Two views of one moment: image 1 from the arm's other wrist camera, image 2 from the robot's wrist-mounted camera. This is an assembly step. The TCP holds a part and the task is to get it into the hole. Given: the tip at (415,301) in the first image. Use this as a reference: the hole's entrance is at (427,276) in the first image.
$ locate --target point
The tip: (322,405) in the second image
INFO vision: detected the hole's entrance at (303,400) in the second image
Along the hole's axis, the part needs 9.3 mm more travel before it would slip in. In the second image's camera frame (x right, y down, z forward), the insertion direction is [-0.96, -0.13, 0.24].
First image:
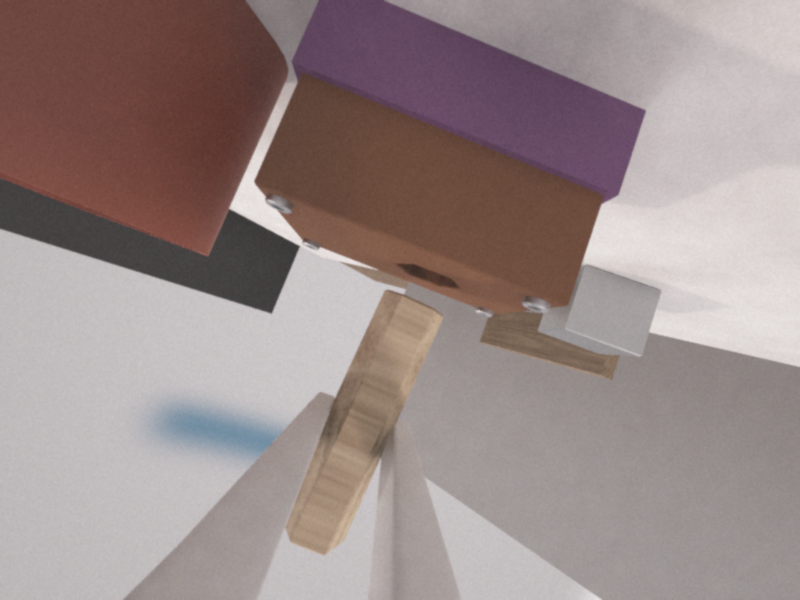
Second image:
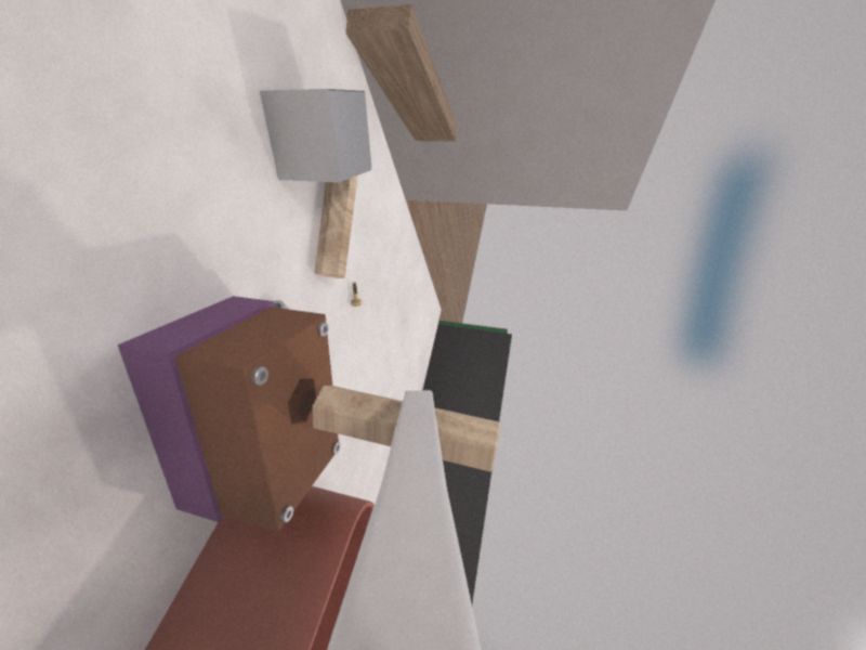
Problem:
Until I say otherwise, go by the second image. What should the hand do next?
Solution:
Tilt the part's rear end 4° closer to the camera, pivoting on its tip. Turn it 2° counterclockwise, as seen from its rear end. Shift the part 1.0 mm closer to the camera. Then guide it straight in.
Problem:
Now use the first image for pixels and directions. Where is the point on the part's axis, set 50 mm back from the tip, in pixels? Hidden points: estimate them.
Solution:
(350,444)
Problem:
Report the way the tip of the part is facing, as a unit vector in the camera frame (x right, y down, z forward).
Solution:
[0.41, -0.91, 0.07]
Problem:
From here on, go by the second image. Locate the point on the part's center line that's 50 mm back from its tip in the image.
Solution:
(429,430)
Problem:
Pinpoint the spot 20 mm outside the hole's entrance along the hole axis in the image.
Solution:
(343,408)
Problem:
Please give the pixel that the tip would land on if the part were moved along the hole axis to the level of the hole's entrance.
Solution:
(304,402)
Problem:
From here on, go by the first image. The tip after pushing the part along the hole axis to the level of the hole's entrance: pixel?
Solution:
(425,275)
